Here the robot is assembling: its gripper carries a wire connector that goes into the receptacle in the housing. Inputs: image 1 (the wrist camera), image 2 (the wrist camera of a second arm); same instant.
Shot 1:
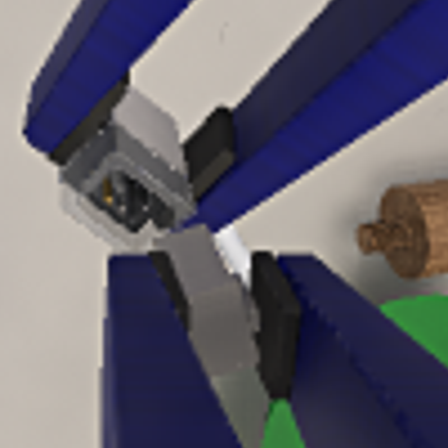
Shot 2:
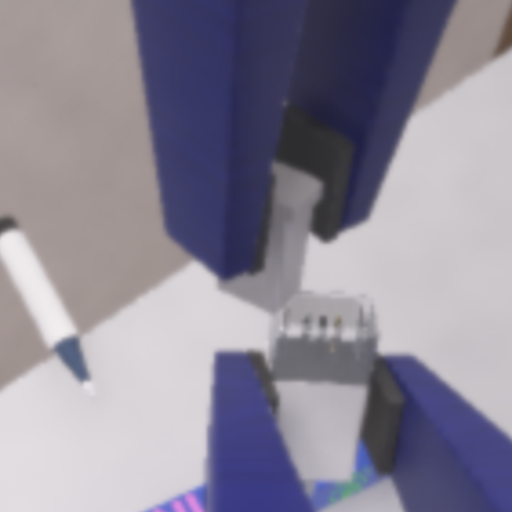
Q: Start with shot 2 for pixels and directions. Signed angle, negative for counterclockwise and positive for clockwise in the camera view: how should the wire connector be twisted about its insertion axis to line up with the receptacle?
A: -33.5°

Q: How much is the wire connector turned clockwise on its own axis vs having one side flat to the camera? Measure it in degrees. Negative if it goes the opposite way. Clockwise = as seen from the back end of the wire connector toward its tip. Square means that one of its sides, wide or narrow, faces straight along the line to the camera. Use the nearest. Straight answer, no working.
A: +27.7

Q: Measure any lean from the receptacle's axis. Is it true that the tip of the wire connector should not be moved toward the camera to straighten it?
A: No

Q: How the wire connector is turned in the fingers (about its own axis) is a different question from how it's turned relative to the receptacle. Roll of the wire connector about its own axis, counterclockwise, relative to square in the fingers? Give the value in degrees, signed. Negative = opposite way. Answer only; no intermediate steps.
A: +18.9

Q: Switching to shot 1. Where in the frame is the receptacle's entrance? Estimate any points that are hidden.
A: [127, 210]

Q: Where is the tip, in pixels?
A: [187, 263]

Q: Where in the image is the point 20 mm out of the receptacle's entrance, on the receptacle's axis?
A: [139, 303]

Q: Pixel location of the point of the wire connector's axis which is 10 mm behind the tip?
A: [204, 302]

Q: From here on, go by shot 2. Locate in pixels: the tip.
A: [257, 290]

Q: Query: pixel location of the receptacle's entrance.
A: [325, 311]

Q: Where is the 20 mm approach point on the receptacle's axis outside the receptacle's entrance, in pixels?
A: [348, 170]

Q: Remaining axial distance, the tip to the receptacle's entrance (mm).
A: 2.7 mm

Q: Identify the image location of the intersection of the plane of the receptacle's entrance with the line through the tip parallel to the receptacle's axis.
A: [255, 308]

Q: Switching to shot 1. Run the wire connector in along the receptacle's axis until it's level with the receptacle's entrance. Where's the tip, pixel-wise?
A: [185, 251]

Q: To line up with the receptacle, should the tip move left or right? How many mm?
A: 5.9 mm left

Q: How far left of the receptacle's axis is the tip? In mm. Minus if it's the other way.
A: -5.9

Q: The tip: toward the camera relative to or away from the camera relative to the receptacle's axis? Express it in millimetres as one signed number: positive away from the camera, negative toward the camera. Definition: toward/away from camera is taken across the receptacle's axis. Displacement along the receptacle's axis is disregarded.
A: +6.7
